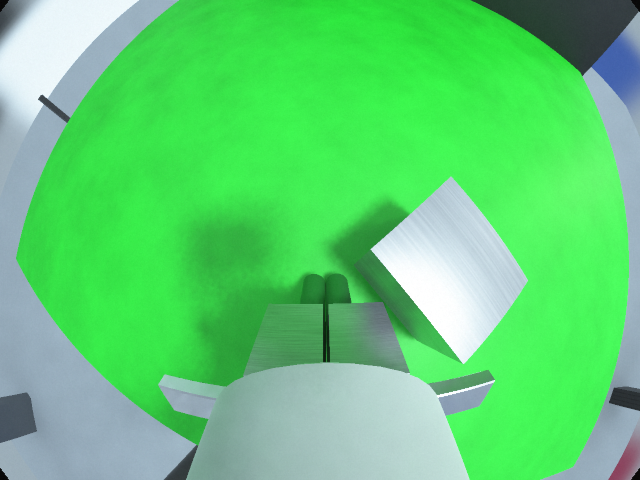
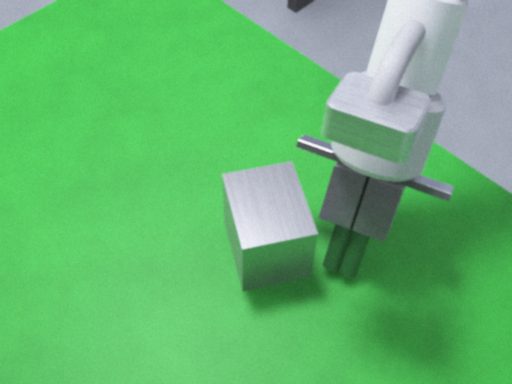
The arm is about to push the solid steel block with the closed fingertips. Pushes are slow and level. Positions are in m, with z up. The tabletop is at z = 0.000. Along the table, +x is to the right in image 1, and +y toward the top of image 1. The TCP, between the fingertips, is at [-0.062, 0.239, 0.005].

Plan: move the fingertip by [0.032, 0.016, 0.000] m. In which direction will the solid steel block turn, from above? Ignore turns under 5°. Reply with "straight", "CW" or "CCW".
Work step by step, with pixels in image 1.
The push goes from [325, 284] to [379, 257].
In image 1, it goes mostly right.
The center of mass is at [434, 273]. Projected to the push's height, it's at [418, 276].
The push's line passes above the center of mass.
Pushing right, above the center of mass, turns it clockwise.
Answer: CW
